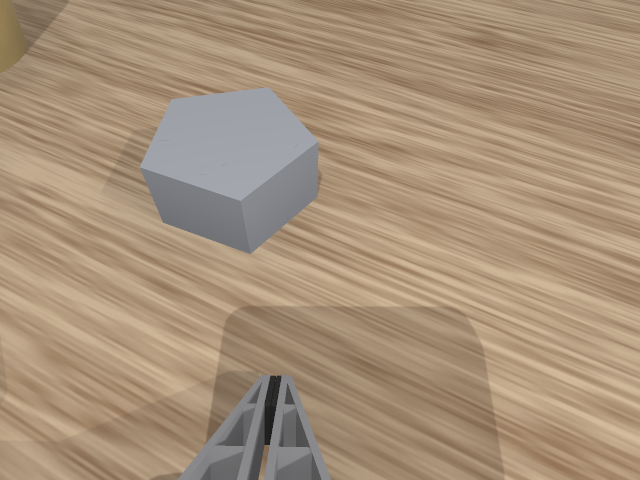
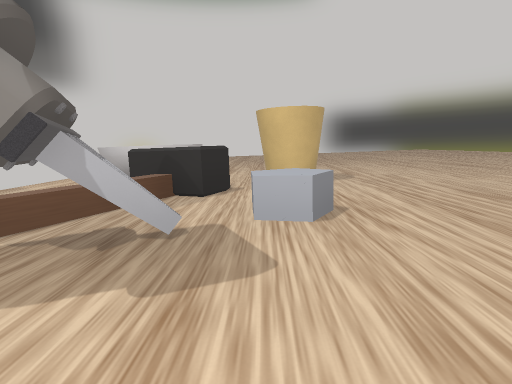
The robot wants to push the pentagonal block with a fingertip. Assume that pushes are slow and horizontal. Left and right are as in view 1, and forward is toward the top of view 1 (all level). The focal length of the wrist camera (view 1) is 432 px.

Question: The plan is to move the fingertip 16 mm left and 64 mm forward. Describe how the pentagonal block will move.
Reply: It slides along with almost no turn.

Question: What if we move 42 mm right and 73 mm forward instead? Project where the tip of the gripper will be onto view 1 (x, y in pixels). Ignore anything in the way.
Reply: [399, 198]

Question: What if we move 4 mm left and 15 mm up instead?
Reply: [256, 374]
